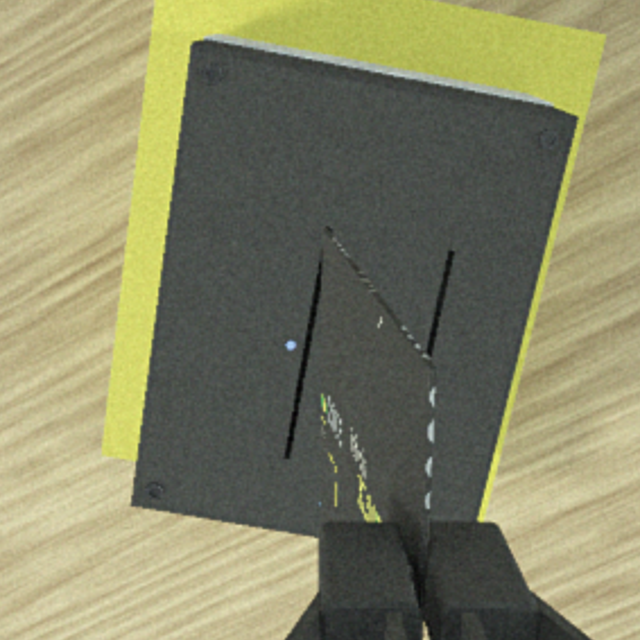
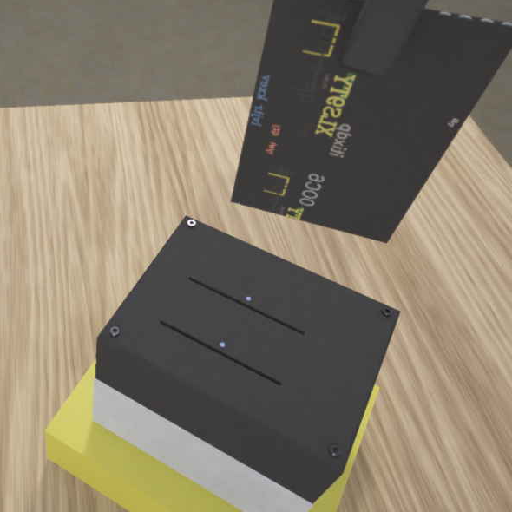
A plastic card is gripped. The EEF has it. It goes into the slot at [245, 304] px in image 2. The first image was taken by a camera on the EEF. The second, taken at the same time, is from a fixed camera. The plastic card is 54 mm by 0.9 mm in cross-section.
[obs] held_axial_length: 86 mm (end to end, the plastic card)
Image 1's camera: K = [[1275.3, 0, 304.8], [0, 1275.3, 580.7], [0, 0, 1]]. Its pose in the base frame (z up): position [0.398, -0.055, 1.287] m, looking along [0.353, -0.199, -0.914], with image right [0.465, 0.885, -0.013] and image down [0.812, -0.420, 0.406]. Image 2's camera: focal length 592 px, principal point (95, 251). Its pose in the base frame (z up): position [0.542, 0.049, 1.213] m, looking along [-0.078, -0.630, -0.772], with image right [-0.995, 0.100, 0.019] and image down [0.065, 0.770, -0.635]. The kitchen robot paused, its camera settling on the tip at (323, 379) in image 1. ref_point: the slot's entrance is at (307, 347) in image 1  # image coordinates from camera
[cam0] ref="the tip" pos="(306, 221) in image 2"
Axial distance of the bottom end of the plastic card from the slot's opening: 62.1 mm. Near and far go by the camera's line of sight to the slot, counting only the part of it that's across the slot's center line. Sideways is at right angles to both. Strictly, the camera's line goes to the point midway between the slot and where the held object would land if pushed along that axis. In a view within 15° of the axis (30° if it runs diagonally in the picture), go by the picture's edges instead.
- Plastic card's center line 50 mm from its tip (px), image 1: (371, 477)
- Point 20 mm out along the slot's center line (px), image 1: (306, 369)
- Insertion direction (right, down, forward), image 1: [0.01, -0.41, 0.91]
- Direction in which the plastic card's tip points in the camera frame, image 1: [-0.13, -0.43, 0.89]
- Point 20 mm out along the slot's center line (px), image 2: (255, 277)
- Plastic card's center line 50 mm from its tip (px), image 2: (348, 118)
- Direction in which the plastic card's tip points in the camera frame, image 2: [0.06, 0.54, 0.84]
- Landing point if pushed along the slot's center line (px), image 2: (264, 318)
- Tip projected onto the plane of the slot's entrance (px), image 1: (323, 307)

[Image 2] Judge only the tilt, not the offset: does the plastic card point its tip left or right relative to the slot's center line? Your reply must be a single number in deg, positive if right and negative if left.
1

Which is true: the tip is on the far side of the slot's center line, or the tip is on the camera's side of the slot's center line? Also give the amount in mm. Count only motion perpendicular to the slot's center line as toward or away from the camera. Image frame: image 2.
Camera's side, 2.8 mm

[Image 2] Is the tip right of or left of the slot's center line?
Right

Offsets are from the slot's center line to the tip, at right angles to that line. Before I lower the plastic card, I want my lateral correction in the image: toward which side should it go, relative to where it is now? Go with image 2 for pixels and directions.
The left.

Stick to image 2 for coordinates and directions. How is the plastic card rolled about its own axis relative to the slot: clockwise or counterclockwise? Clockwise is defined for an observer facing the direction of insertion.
Counterclockwise

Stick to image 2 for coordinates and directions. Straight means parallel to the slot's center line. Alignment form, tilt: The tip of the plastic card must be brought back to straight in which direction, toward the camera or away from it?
The tip must be brought back 8° toward the camera.

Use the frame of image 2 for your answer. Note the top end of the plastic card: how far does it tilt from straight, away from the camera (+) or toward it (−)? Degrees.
-8°

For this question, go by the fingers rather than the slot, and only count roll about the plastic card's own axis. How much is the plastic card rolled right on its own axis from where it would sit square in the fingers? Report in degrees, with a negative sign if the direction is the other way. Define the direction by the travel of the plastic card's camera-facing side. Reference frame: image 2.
0

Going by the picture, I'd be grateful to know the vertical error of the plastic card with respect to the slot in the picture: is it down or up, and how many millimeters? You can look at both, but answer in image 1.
Up, 9.2 mm

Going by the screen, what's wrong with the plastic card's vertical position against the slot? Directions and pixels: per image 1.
It's high
